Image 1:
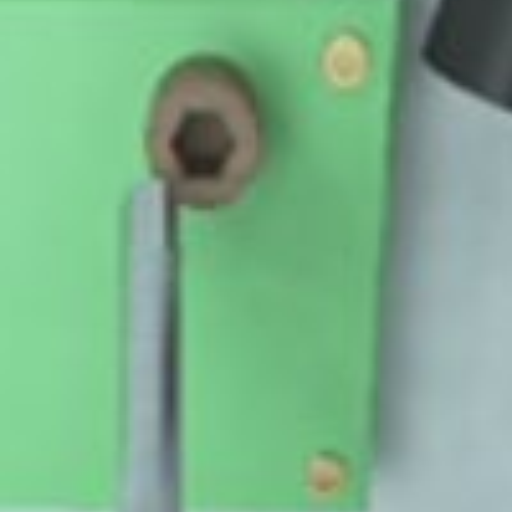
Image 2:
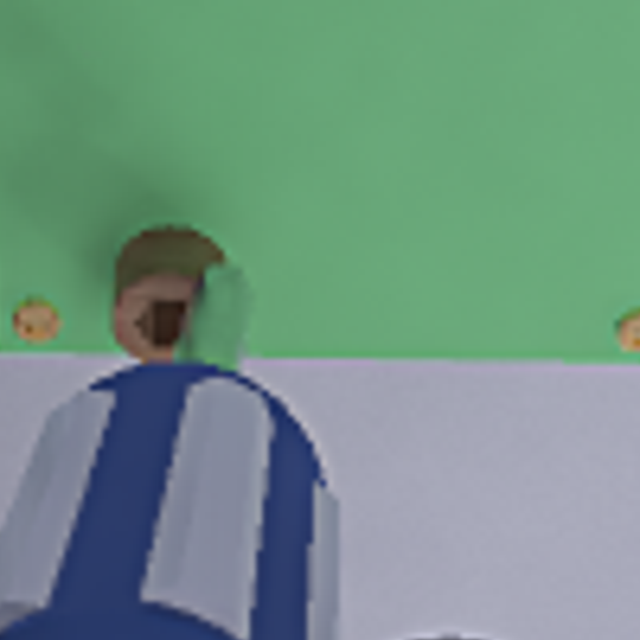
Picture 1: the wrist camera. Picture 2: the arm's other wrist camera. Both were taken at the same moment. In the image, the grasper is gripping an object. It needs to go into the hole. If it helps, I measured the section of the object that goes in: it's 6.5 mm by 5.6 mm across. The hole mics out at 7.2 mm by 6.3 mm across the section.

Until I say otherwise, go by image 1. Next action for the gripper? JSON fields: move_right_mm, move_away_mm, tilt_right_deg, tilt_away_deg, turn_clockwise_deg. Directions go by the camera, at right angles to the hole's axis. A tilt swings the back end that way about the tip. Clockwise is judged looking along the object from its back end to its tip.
{"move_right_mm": 4.9, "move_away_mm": -5.7, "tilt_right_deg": -5, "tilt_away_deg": -22, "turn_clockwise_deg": 0}

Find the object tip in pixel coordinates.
[149, 201]

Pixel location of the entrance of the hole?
[202, 145]

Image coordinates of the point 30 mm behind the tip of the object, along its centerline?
[149, 422]

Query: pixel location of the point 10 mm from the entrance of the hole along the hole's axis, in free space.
[200, 176]

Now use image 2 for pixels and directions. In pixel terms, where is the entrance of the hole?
[169, 324]

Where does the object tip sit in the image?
[223, 291]

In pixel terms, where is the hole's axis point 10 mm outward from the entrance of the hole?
[166, 383]

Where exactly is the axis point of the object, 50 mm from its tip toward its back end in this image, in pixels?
[194, 428]

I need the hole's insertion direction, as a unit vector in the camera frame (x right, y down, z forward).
[0.02, -0.73, 0.69]

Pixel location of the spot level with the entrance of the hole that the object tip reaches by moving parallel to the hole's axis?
[223, 285]

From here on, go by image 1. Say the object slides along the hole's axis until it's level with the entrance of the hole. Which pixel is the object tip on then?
[149, 198]

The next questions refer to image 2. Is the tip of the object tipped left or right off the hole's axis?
right

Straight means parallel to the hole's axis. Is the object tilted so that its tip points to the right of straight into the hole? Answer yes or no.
yes

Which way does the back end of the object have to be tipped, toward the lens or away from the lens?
Away from the lens
